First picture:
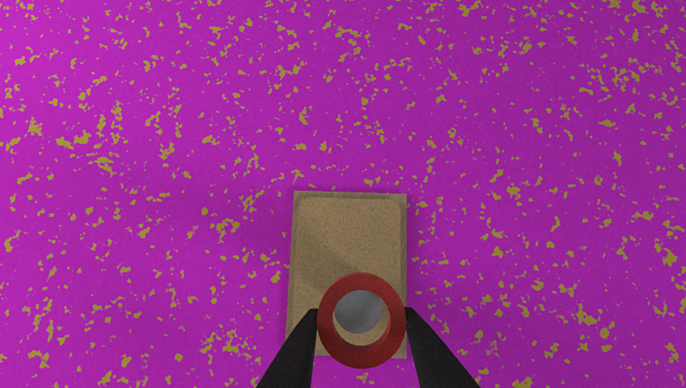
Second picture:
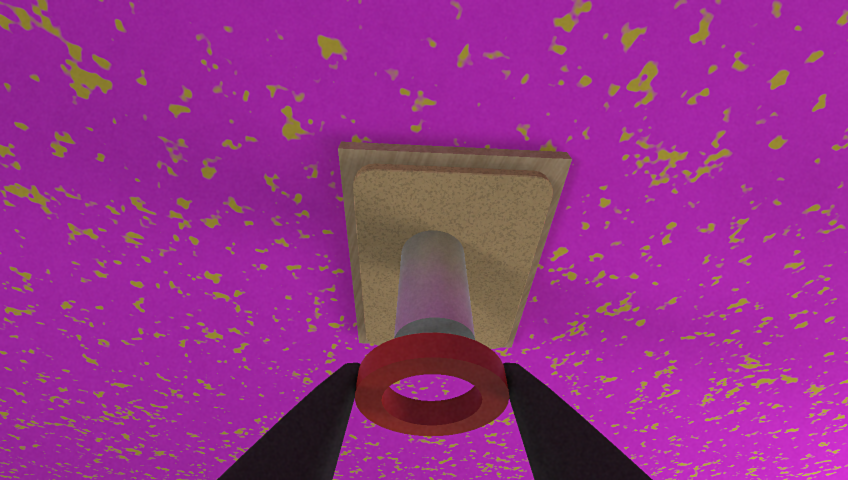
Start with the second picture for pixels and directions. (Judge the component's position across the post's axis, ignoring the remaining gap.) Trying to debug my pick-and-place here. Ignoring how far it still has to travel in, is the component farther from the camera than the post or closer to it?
Closer
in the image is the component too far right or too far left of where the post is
too far left
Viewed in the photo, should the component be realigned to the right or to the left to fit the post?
Right
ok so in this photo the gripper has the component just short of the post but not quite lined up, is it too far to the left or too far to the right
too far to the left
